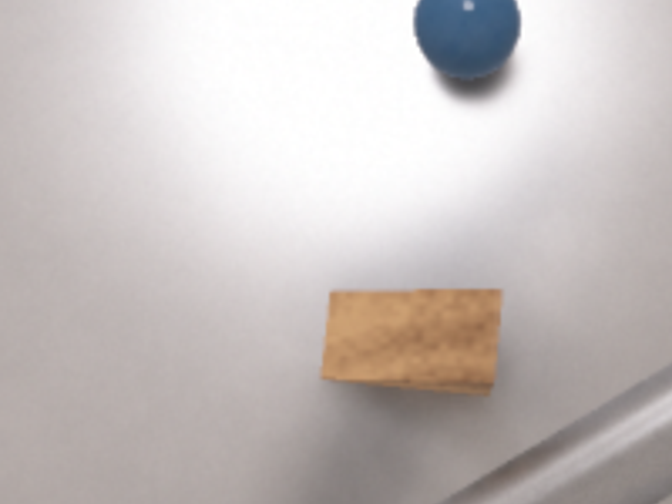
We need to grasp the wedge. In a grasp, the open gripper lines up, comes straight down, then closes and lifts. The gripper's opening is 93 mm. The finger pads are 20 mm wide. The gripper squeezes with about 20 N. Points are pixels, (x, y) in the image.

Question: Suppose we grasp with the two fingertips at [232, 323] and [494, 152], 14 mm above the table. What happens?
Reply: The fingers miss it, and close on air.
